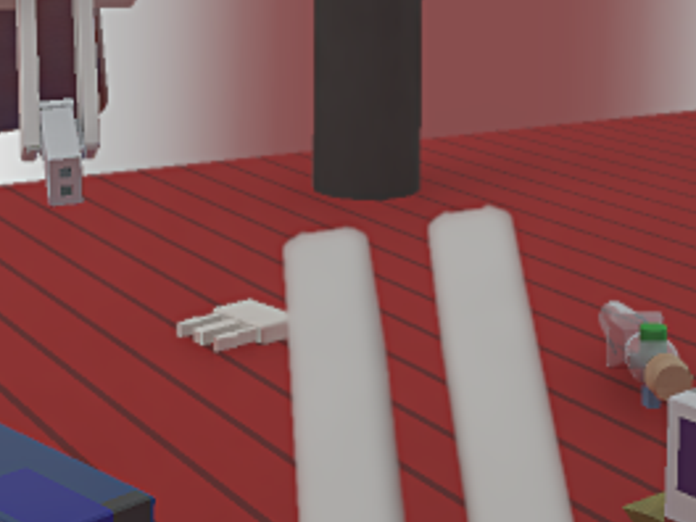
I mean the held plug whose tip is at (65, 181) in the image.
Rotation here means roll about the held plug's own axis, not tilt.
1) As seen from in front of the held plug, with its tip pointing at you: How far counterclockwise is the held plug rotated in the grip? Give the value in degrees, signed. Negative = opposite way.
+4.9
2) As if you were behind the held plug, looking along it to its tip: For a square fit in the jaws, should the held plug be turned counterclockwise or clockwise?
counterclockwise
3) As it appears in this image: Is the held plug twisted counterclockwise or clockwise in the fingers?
counterclockwise
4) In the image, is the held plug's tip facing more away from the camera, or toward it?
toward
